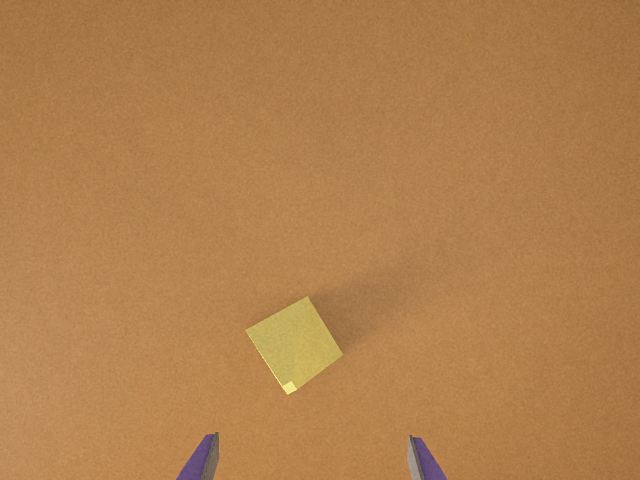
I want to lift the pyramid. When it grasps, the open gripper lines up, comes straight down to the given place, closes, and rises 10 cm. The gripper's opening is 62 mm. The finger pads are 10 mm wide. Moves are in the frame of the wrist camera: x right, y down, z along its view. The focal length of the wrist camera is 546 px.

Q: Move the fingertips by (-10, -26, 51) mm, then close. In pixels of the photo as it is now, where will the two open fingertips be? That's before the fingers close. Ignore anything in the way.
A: (217, 337) and (364, 339)

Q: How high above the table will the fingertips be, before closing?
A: 28 mm

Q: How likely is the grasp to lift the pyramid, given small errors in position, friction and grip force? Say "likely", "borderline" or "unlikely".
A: unlikely

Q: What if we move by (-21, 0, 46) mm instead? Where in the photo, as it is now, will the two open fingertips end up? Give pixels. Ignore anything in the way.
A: (189, 402) and (339, 405)

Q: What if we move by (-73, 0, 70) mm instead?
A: (88, 387) and (224, 389)
